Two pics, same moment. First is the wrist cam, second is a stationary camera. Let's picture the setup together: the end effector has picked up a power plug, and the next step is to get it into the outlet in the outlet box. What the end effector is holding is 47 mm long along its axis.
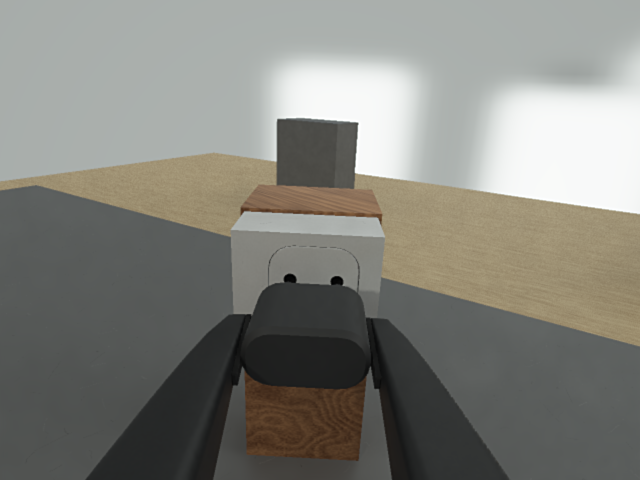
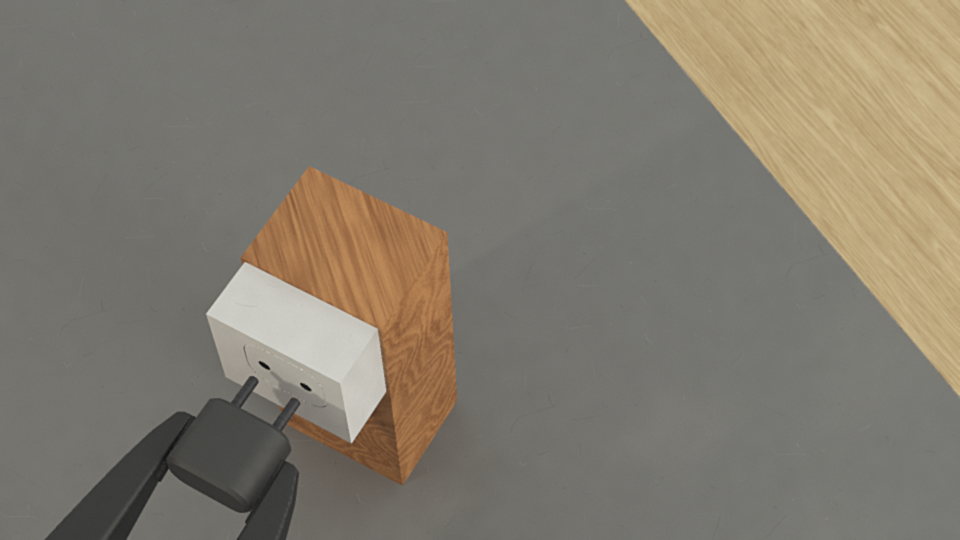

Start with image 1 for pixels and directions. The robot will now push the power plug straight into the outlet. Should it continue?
Yes. It's lined up and straight, so slide it straight in.
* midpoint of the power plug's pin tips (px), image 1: (312, 287)
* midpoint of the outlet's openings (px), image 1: (313, 280)
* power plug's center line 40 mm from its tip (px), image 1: (306, 347)
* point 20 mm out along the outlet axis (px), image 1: (311, 304)
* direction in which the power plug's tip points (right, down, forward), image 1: [0.03, -0.34, 0.94]
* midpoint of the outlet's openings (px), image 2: (285, 376)
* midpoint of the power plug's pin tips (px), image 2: (275, 389)
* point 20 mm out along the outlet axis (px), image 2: (256, 417)
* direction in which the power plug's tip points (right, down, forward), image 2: [0.50, -0.75, 0.44]
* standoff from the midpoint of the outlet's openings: 6.6 mm
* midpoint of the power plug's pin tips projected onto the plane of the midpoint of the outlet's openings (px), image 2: (284, 376)
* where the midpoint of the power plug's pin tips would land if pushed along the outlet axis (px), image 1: (313, 280)
